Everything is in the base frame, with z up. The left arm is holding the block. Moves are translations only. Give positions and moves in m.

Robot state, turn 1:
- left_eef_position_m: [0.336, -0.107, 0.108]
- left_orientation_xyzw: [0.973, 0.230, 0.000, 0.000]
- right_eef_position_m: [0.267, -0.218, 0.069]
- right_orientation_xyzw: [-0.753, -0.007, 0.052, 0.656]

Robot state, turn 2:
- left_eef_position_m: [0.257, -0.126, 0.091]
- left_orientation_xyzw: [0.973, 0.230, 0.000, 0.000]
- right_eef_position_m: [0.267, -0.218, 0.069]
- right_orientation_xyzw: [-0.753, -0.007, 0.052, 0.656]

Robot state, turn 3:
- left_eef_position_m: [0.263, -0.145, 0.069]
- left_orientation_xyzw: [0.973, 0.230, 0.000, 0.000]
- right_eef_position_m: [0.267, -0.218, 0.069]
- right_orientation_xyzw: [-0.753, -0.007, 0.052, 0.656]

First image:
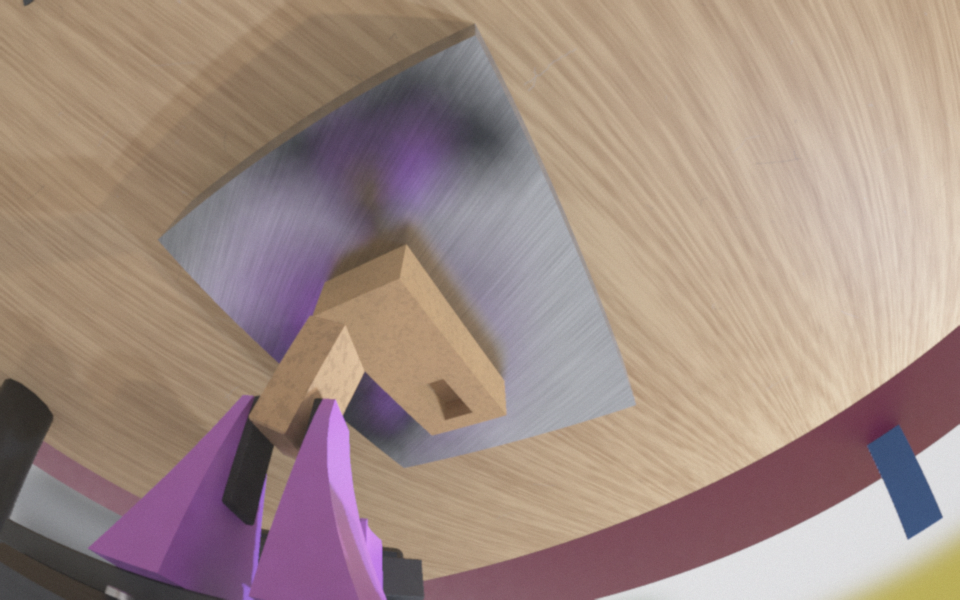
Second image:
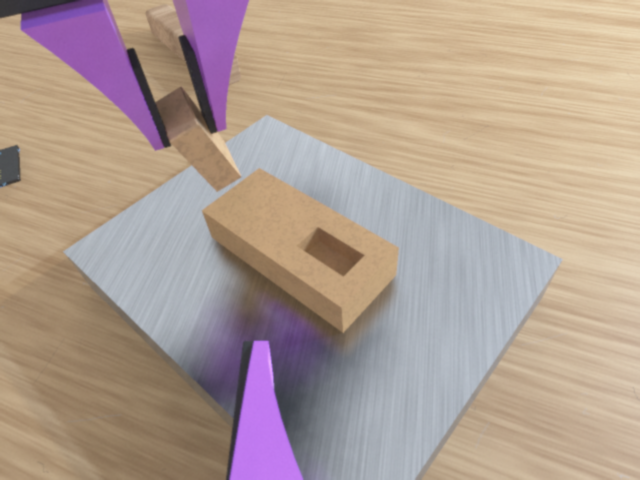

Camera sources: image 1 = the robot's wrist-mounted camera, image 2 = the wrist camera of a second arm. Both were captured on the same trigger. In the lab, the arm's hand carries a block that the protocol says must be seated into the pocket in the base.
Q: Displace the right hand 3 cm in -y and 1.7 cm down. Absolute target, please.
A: [0.267, -0.248, 0.052]
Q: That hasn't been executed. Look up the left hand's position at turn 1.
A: [0.336, -0.107, 0.108]
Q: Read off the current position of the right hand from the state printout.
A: [0.267, -0.218, 0.069]
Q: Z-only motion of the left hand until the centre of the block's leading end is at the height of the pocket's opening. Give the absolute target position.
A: [0.263, -0.145, 0.056]
